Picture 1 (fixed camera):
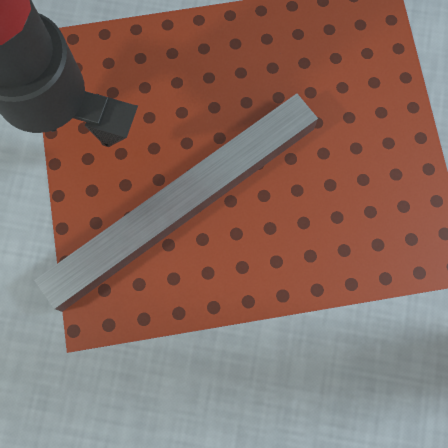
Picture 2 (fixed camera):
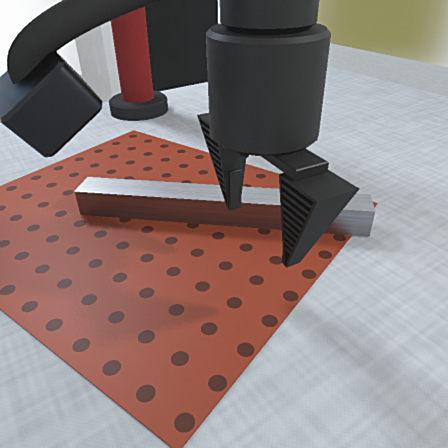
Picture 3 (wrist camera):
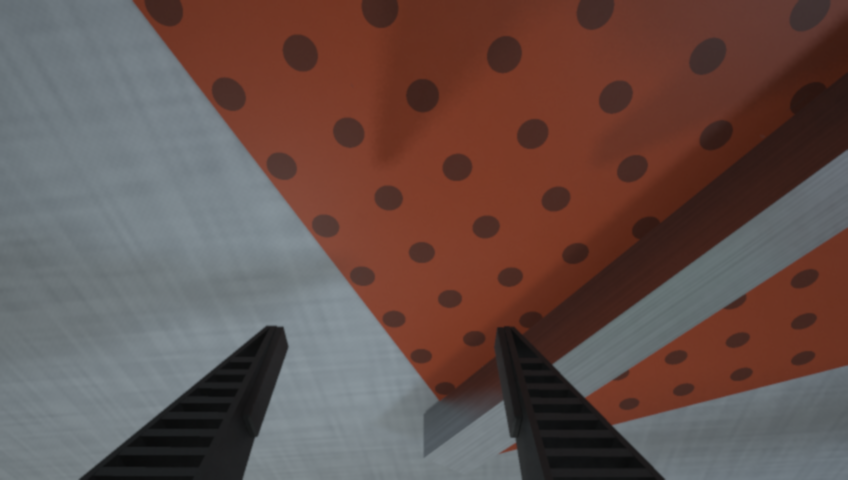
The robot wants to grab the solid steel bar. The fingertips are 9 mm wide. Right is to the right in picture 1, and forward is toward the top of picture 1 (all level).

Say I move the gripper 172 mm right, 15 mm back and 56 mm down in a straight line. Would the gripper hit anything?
Yes
